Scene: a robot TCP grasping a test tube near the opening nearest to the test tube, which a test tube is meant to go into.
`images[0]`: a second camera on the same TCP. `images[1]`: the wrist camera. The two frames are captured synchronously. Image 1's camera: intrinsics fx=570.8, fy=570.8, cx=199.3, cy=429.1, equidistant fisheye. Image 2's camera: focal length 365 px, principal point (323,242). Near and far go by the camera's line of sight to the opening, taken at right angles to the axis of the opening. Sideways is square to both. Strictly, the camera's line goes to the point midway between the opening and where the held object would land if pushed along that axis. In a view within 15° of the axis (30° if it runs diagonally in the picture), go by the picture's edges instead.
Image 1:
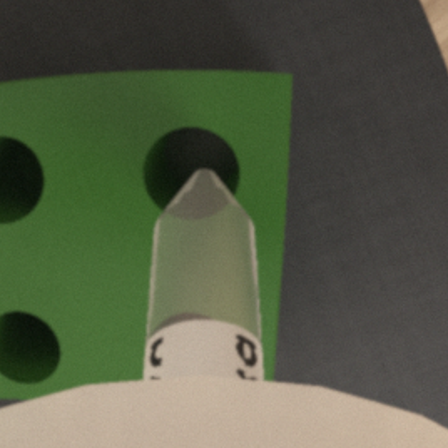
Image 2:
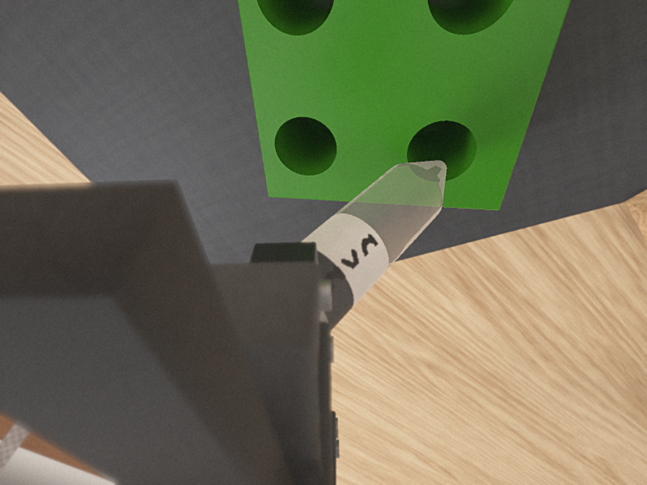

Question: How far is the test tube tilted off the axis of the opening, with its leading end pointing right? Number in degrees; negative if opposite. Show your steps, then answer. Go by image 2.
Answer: Leading end at (439,167)
50 mm back along its center line: (361,241)
If it were straight, that would be at (455,258)
The difference has a component of 90.4 px left
At about 3.58 px/mm, that's 90.4 / 3.58 = 25.3 mm
Its rear end leans asin(25.3 / 50) = 30° that way, so its leading end points right
Final answer: 30
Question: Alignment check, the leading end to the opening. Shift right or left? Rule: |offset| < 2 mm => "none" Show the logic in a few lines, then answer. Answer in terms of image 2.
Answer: Leading end at (439,167), opening at (440,153)
Gap along the axis ≈ 4.2 mm
Pushed straight in, it lands at (438,161)
Its miss has a component of 3.9 px left
Scale that way ≈ 2.82 px/mm
Offset = 3.9 / 2.82 = 1.4 mm
Final answer: none
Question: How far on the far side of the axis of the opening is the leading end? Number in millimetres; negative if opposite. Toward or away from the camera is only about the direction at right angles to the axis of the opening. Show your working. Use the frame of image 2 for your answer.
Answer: Leading end at (439,167), opening at (440,153)
Gap along the axis ≈ 4.2 mm
Pushed straight in, it lands at (438,161)
Its miss has a component of 8.1 px to the far side
Scale that way ≈ 2.37 px/mm
Offset = 8.1 / 2.37 = 3.4 mm
Final answer: 3.4
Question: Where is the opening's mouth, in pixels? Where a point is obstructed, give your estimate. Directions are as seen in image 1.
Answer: (191,174)
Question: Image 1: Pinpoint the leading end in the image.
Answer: (204,177)
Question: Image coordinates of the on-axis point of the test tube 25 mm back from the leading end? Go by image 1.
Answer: (204,249)
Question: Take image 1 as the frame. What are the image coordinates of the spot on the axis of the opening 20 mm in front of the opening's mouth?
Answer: (184,186)
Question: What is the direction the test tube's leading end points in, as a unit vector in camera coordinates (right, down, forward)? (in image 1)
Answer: [0.01, -0.91, 0.42]
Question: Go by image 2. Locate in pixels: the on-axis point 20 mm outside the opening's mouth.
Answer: (446,180)
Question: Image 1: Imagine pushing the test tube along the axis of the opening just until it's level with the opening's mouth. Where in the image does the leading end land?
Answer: (205,175)
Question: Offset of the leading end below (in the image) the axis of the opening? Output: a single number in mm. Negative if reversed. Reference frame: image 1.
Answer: 0.3
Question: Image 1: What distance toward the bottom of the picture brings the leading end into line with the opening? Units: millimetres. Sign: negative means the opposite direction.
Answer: -0.3
